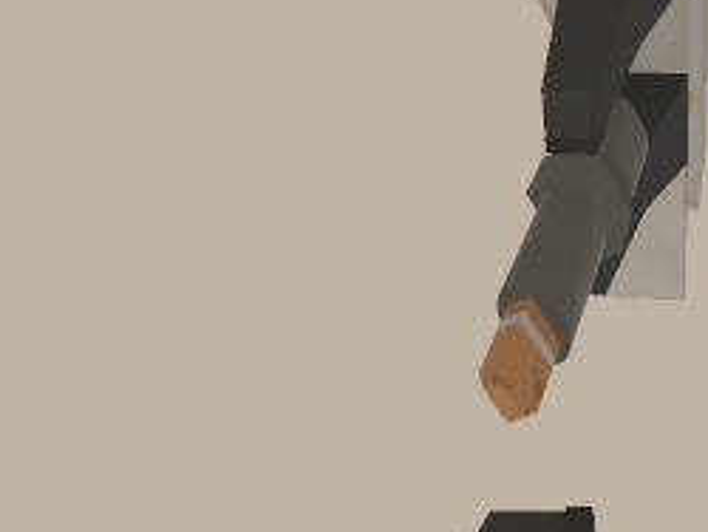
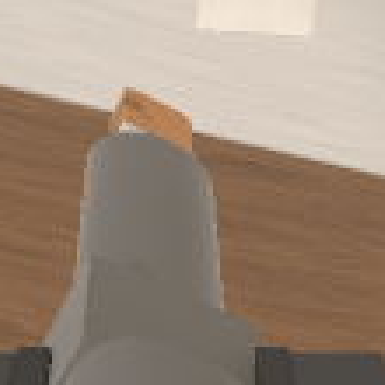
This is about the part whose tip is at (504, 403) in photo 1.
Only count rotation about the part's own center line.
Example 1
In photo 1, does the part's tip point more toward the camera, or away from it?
Toward
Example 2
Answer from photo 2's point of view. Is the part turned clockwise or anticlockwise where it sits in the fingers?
Clockwise
